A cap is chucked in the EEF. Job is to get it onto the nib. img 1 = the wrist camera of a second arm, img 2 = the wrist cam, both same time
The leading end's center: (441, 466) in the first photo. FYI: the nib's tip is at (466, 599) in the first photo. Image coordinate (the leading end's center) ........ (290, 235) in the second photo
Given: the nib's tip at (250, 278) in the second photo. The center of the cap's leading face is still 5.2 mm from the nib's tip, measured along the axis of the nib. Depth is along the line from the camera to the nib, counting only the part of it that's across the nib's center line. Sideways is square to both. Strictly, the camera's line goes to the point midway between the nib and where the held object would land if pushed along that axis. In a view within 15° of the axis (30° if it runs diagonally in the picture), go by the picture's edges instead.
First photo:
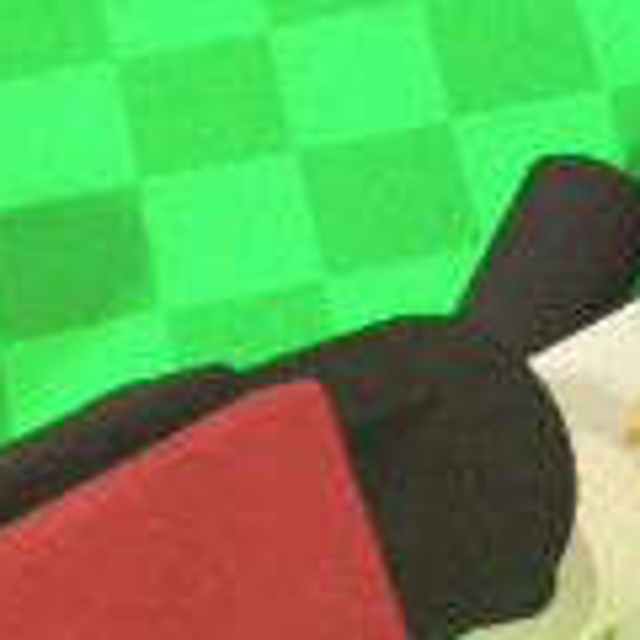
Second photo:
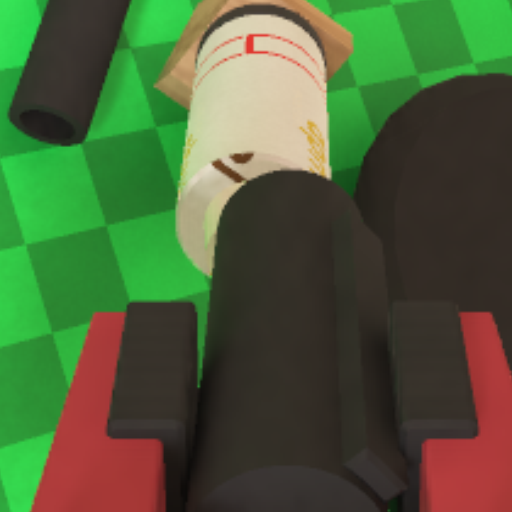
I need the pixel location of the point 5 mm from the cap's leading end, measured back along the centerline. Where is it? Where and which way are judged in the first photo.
(389, 490)
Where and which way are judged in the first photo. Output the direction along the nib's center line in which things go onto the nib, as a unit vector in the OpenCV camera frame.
[0.42, -0.32, 0.85]
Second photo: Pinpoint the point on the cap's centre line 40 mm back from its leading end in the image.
(288, 441)
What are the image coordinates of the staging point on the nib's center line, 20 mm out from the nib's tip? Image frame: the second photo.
(245, 378)
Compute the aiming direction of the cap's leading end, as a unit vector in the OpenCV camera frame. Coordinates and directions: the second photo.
[0.00, -0.37, 0.93]
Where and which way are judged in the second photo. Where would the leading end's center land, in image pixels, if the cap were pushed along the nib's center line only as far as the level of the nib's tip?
(290, 212)
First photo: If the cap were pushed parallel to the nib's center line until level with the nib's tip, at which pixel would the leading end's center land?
(491, 436)
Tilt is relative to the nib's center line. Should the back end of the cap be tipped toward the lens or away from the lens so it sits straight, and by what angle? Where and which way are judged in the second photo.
Away from the lens, 3°
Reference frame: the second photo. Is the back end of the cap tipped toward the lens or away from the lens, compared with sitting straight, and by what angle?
Toward the lens, 3°
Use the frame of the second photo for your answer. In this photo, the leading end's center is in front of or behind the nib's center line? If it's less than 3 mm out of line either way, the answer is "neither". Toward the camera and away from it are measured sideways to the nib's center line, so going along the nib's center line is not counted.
in front
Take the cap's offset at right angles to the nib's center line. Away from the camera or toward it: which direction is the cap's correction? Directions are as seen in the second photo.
Away from the camera.
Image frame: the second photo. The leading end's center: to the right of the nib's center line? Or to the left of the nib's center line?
right
